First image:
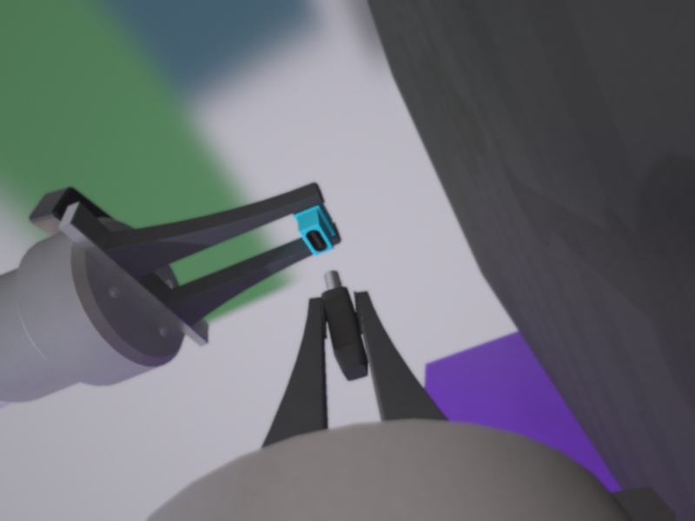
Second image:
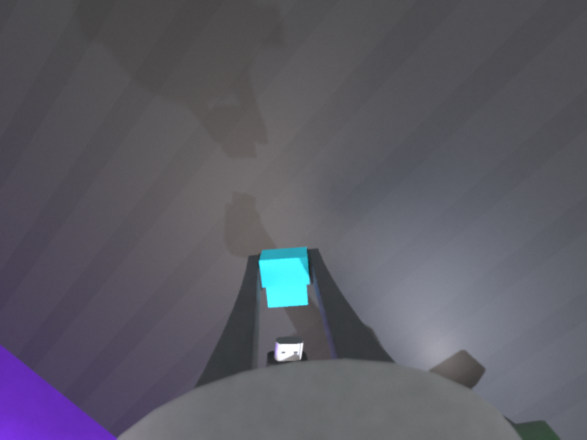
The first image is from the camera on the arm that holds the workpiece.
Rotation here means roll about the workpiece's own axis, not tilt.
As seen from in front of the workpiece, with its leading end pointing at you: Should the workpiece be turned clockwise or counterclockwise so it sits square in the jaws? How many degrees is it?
counterclockwise, 7.4°
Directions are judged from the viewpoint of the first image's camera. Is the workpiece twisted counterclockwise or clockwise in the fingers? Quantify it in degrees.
counterclockwise, 7.4°
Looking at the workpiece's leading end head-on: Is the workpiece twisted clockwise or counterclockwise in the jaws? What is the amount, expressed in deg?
clockwise, 7.4°
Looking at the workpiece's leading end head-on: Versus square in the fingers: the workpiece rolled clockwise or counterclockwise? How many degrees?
clockwise, 7.4°
